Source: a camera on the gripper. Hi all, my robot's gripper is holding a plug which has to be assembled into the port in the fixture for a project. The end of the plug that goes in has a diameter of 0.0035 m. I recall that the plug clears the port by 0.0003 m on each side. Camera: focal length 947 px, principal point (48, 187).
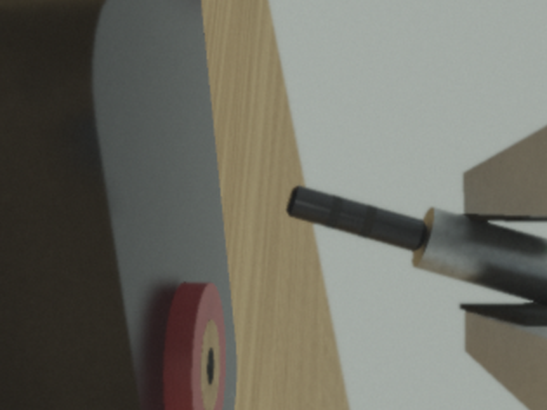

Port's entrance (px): (210, 366)
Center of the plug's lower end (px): (289, 199)
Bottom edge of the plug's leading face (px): (285, 210)
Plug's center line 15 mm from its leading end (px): (432, 239)
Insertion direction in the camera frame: [-0.93, 0.01, 0.36]
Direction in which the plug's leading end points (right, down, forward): [-0.94, -0.28, 0.18]
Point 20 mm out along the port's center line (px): (413, 378)
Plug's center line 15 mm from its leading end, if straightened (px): (442, 198)
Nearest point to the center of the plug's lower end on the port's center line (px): (286, 370)
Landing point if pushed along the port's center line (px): (215, 199)
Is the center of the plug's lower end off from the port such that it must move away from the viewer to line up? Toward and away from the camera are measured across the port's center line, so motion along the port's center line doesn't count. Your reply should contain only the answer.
No
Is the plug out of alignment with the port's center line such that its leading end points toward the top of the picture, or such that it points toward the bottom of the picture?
Up
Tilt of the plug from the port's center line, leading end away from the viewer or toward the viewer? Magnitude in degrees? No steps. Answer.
12° toward
